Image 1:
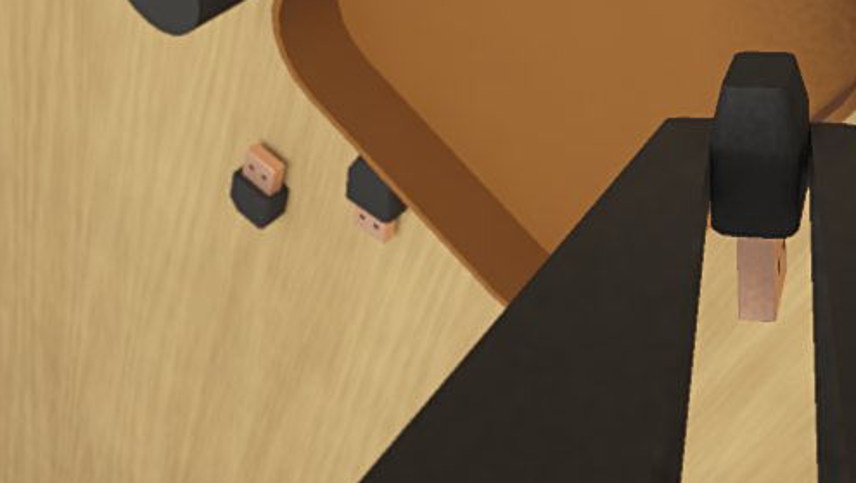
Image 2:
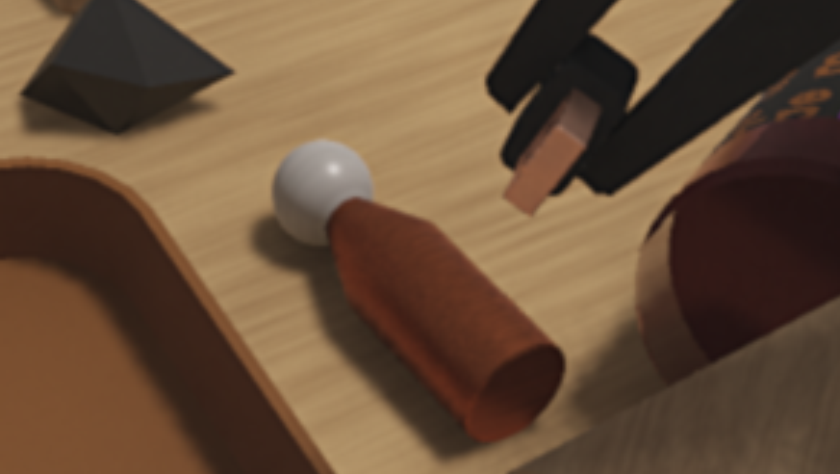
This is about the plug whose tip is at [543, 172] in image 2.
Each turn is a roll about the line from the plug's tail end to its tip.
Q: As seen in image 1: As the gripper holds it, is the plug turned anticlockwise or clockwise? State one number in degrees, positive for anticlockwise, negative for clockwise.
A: -6

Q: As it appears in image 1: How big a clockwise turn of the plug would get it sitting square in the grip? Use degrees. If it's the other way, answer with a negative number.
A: -6

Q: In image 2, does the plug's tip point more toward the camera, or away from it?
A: Toward

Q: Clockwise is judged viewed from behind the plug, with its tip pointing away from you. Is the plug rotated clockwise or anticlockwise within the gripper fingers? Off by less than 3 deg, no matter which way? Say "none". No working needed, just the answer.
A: Clockwise

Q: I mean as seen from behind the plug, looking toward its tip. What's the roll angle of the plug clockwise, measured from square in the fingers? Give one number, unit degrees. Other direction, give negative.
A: 6
